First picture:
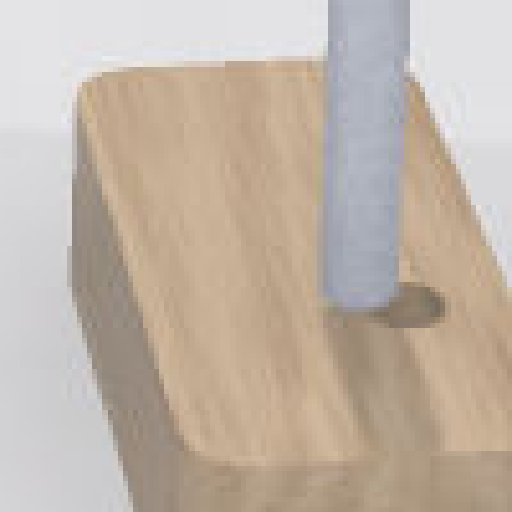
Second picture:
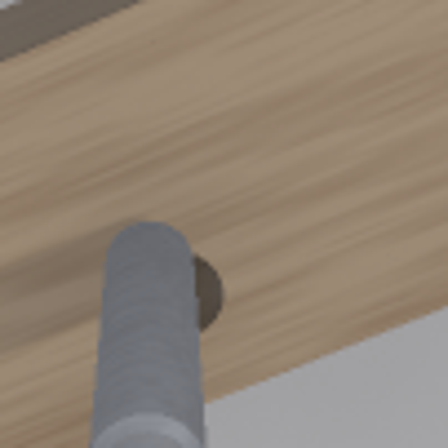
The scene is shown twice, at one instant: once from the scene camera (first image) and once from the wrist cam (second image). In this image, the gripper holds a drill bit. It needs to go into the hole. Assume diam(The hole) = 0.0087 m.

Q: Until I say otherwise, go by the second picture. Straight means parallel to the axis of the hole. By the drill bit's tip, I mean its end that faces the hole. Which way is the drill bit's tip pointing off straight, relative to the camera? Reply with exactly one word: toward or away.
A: away

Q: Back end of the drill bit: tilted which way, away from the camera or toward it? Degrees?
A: Toward the camera, 2°

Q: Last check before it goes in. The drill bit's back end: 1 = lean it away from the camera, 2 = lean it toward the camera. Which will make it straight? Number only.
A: 1

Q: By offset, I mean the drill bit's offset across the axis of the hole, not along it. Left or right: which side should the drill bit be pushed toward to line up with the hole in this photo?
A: right

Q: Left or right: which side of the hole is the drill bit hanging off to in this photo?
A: left

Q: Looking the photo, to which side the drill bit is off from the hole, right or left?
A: Left

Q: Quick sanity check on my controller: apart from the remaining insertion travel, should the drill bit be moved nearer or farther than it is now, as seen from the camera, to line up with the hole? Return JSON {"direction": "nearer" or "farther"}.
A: {"direction": "farther"}

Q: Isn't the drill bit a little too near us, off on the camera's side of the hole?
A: Yes
